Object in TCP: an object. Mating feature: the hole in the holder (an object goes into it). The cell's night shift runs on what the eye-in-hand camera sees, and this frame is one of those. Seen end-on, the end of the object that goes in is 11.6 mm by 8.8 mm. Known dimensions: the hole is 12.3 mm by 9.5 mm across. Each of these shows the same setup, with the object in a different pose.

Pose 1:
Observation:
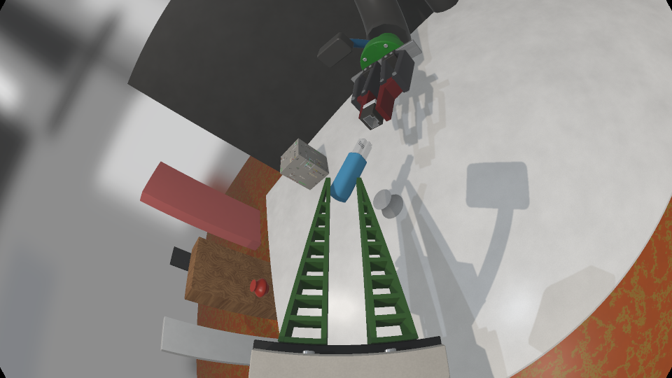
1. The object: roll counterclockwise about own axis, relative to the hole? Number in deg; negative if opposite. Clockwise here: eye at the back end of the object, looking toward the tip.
-10.9

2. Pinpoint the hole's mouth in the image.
[371, 122]

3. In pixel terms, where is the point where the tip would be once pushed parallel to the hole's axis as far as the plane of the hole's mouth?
[369, 126]

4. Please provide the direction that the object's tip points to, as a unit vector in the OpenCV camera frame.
[0.46, -0.85, 0.25]

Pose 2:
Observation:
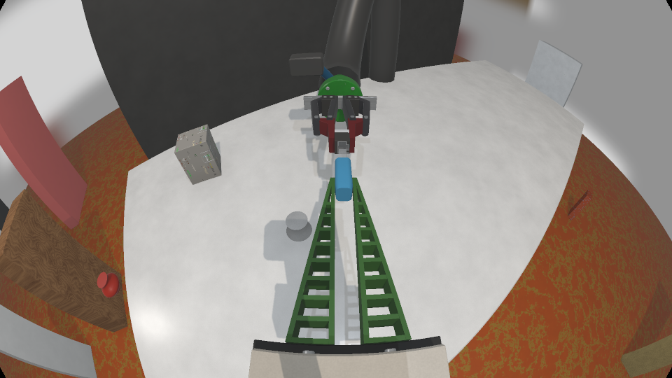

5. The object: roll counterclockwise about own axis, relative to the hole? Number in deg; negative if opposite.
0.0

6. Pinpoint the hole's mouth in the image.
[342, 147]

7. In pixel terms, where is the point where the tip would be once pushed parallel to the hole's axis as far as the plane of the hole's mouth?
[342, 147]

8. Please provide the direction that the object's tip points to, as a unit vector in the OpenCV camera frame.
[0.00, -0.67, 0.74]

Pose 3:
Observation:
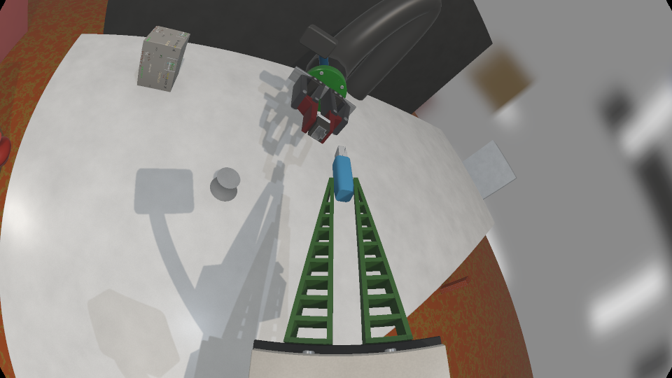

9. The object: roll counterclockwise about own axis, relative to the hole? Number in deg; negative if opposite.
+20.7

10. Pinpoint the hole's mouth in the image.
[318, 133]

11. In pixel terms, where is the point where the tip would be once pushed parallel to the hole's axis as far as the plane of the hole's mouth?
[339, 143]

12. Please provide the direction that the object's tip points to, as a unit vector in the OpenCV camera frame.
[-0.05, -0.74, 0.67]

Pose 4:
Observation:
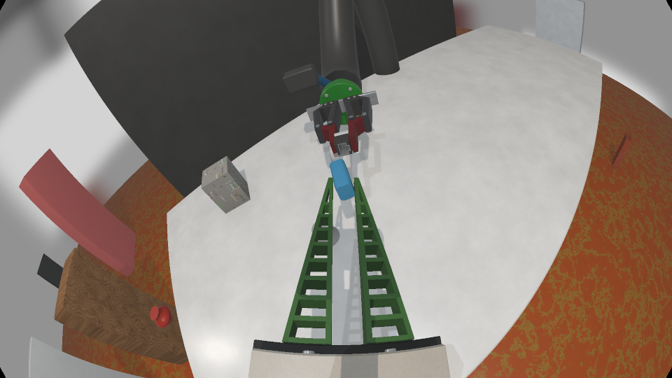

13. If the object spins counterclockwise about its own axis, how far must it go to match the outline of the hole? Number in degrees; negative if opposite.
-3.9

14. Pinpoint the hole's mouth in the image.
[343, 149]

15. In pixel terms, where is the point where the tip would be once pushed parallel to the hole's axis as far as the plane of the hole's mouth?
[336, 150]

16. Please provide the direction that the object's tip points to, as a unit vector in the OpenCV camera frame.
[-0.13, -0.56, 0.81]

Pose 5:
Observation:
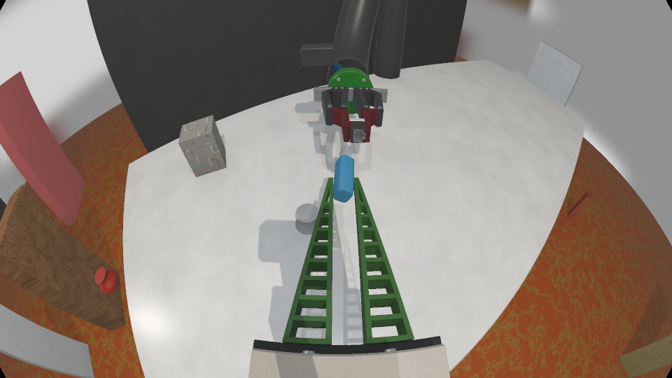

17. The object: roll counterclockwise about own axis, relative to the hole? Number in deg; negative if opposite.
-27.2

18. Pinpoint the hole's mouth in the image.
[358, 136]

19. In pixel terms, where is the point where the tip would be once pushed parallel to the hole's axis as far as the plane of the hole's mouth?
[345, 143]

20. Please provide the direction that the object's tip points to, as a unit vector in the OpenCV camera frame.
[0.06, -0.76, 0.65]
